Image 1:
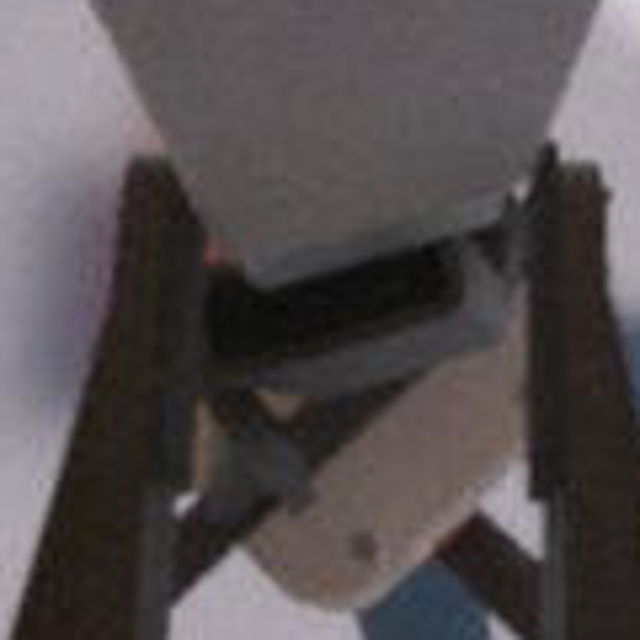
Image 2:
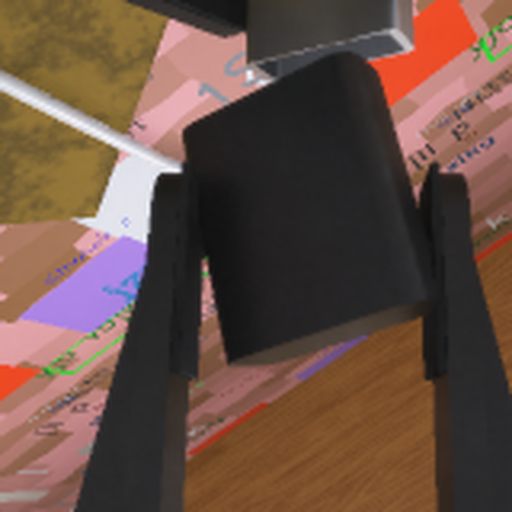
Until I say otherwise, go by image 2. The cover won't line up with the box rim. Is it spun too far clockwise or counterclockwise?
It's spun 2° too far counterclockwise.
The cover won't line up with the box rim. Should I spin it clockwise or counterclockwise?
Spin it 2° clockwise.
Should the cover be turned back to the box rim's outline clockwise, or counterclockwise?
clockwise
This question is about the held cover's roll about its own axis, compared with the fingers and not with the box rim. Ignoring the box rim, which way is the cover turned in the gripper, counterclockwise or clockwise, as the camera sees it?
It's turned counterclockwise in the gripper.
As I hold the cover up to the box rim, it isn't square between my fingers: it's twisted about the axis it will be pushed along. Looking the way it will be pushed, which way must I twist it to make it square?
Clockwise
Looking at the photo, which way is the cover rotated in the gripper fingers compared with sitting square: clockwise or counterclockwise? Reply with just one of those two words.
counterclockwise
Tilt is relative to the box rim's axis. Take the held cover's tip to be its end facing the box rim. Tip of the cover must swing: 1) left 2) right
2
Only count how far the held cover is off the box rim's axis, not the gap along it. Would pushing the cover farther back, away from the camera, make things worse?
No
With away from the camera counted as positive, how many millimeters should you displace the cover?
0.8 mm
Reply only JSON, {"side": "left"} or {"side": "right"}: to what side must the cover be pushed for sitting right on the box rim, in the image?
{"side": "right"}
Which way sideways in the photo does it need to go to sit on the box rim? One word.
right
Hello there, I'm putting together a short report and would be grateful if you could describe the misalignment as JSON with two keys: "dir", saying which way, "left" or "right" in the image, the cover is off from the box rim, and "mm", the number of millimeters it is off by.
{"dir": "left", "mm": 7.5}
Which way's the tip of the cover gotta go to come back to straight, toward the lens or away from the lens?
Toward
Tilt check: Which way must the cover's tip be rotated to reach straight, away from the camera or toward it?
The tip must be rotated 6° toward the camera.
